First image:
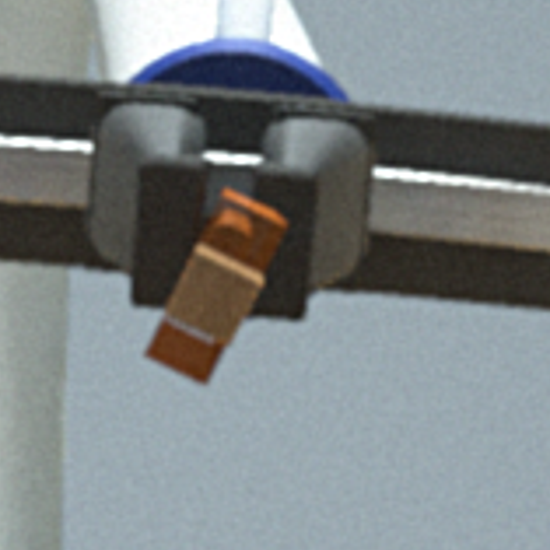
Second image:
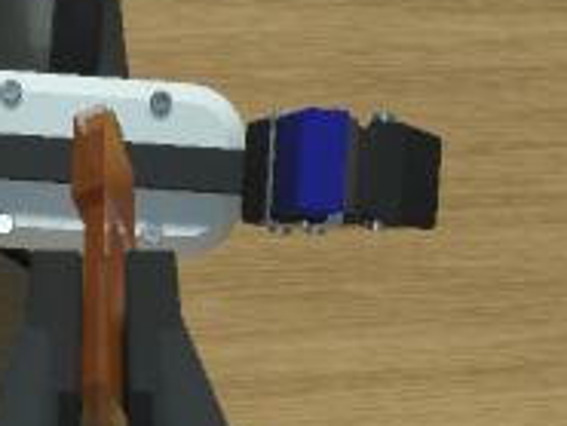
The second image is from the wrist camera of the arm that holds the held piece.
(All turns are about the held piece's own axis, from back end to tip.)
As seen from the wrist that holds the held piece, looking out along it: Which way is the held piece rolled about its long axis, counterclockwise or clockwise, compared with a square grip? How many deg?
Counterclockwise, 21°

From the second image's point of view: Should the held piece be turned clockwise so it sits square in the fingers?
Yes

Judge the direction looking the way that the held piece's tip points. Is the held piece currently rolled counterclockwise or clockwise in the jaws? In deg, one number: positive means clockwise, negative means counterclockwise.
-21
